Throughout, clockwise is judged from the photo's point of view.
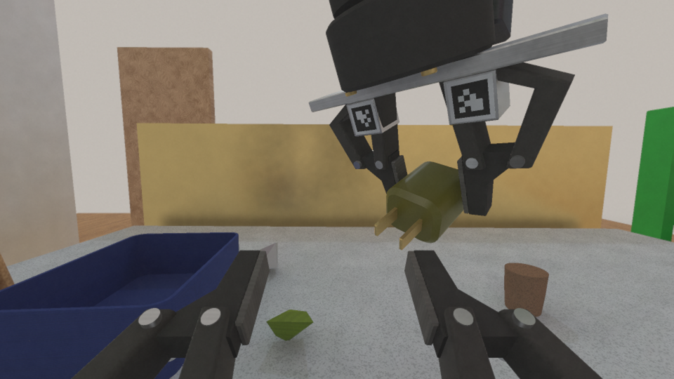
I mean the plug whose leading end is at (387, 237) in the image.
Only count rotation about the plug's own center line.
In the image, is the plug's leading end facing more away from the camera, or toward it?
Toward

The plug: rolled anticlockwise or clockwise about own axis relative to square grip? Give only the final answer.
Clockwise
